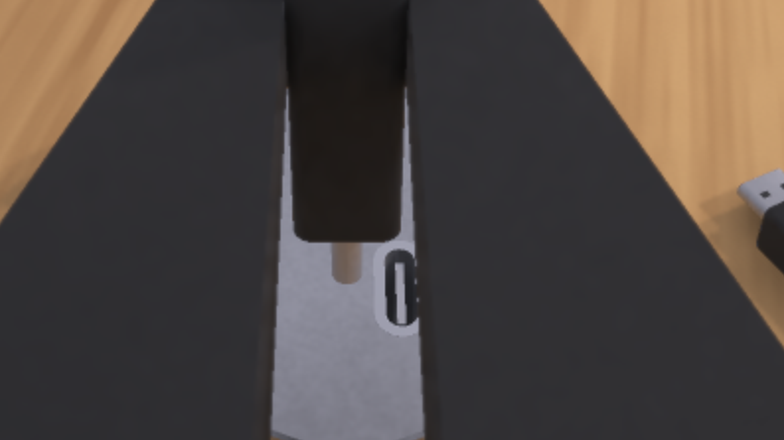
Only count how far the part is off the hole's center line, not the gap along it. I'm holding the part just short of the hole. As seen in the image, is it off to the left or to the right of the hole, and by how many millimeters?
To the left, 5 mm
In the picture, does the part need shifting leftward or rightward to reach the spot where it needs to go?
It needs shifting rightward.
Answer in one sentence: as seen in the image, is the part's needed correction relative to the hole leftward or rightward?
Its needed correction is rightward.
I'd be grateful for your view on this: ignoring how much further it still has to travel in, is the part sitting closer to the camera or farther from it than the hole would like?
closer
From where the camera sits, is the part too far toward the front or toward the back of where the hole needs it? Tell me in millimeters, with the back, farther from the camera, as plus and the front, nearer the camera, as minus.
-4 mm
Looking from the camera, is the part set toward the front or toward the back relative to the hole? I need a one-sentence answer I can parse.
It is set toward the front.
